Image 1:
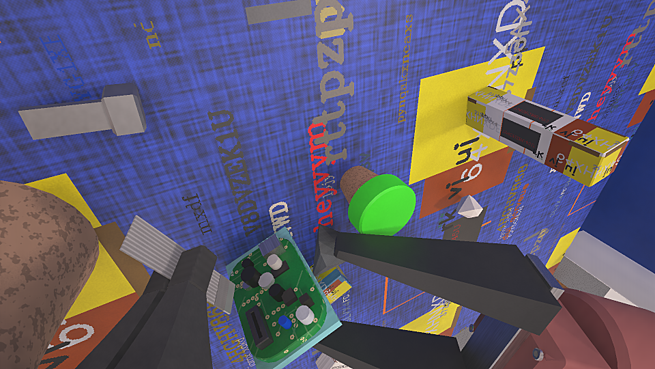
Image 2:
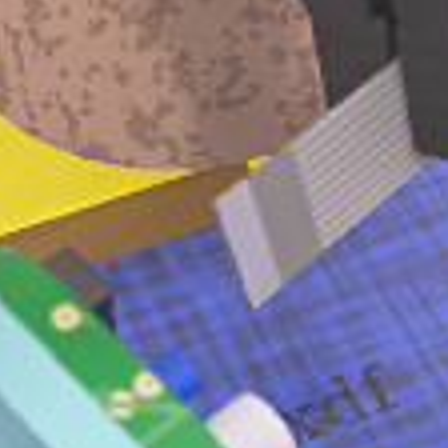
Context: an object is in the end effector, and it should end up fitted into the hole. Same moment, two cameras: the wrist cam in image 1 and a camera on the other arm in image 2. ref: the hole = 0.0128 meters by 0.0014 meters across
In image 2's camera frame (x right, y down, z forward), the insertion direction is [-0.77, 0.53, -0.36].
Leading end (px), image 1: (232, 299)
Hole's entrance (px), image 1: (256, 324)
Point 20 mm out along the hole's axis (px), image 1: (230, 305)
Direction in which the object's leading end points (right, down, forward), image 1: [0.39, 0.62, 0.68]
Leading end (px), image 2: (232, 258)
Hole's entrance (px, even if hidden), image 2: (96, 323)
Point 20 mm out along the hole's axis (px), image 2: (266, 202)
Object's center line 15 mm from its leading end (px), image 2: (339, 171)
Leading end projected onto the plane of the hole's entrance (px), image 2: (97, 355)
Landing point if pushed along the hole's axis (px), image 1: (252, 314)
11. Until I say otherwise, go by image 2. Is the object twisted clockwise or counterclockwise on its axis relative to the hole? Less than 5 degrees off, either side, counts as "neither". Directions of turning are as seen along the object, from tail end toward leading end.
Clockwise
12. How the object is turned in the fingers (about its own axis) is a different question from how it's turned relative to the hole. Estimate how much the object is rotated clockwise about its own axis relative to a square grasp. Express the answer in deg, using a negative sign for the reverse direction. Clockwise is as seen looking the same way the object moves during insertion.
0
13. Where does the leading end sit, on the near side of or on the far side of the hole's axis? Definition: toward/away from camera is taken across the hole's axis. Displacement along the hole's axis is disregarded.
Far side
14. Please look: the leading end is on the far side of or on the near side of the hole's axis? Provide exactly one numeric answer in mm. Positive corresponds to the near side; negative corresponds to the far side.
-4.8
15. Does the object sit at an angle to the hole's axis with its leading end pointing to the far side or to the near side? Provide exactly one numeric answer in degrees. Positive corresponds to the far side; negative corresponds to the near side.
-2
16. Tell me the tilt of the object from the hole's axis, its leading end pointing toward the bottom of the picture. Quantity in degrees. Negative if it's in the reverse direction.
+3
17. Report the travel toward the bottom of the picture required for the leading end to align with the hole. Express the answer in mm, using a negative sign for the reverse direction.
-2.3
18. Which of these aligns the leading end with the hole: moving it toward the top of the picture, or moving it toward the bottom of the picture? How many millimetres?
2.3 mm up
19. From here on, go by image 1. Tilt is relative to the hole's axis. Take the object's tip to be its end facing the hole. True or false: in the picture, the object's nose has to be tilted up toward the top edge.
False
